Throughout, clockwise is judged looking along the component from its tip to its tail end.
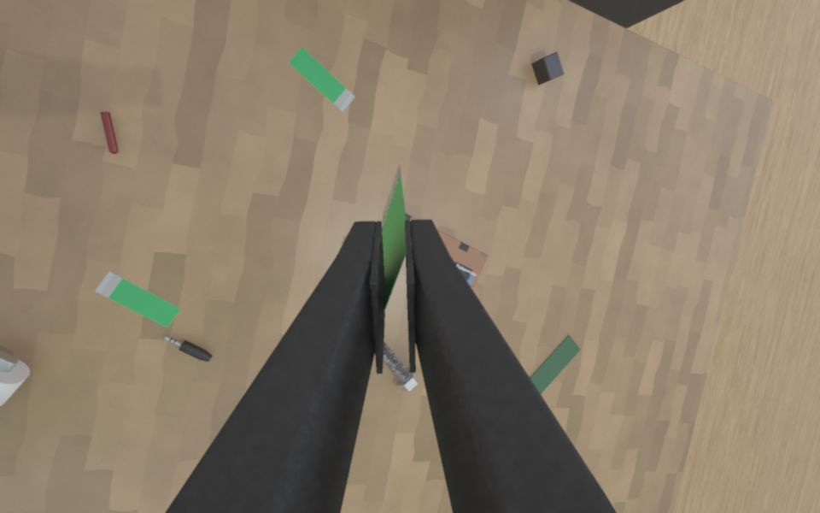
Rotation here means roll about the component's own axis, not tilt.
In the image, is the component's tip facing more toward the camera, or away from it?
Away
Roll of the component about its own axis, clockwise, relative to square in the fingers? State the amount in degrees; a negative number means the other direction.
-19.6
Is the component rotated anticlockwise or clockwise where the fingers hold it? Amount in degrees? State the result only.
19.6° anticlockwise
